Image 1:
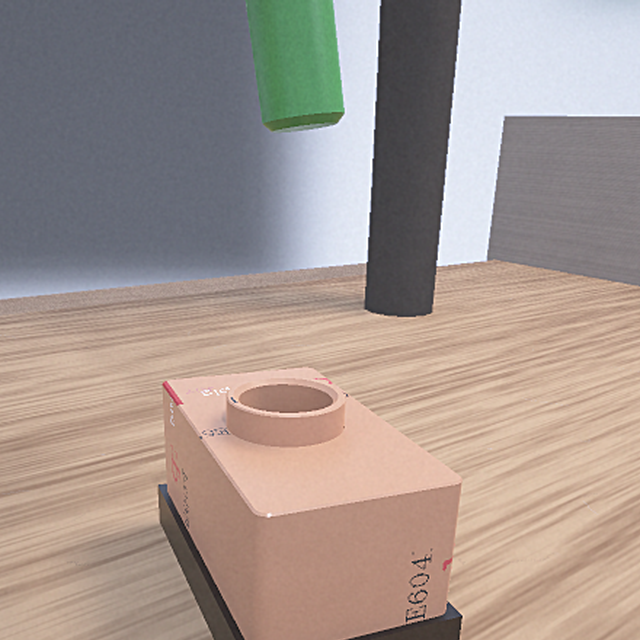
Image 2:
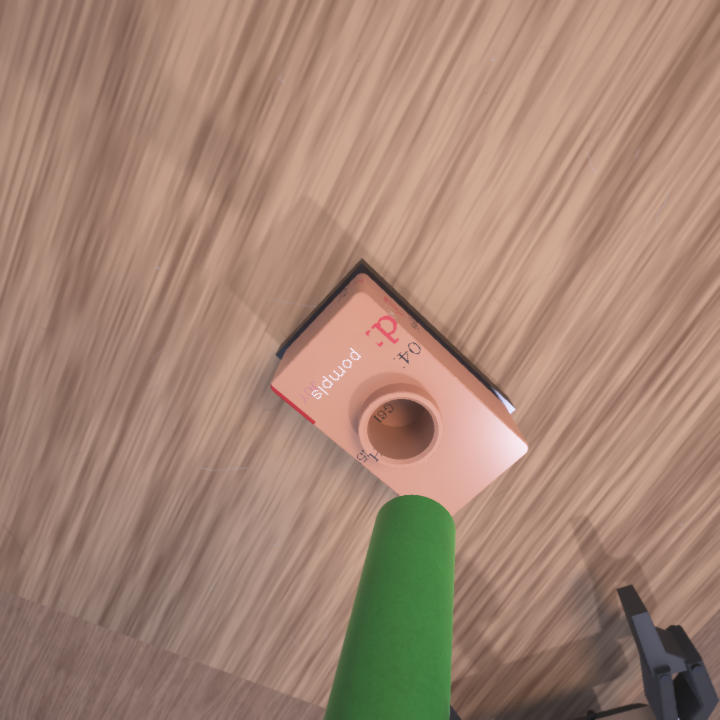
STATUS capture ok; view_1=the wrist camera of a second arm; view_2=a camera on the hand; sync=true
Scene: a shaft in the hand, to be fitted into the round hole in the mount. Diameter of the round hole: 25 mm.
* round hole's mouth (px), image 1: (286, 394)
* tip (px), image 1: (304, 127)
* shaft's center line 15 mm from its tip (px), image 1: (296, 58)
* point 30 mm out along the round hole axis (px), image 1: (288, 280)
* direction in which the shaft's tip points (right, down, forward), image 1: [0.12, 0.94, 0.33]
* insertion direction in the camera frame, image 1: [-0.04, 0.92, 0.38]
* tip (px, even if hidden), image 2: (415, 524)
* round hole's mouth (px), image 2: (401, 431)
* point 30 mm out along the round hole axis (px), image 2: (406, 475)
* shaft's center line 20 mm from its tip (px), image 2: (407, 582)
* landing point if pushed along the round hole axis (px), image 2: (400, 412)
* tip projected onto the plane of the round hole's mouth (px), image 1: (297, 386)
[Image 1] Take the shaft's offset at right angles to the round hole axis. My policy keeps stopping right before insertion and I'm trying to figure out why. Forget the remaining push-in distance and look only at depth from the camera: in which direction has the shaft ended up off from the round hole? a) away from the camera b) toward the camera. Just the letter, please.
a
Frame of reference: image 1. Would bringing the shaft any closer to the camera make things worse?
No
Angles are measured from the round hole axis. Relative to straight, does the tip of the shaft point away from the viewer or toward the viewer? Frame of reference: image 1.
toward
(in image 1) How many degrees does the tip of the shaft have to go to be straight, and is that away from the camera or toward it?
4°, away from the camera
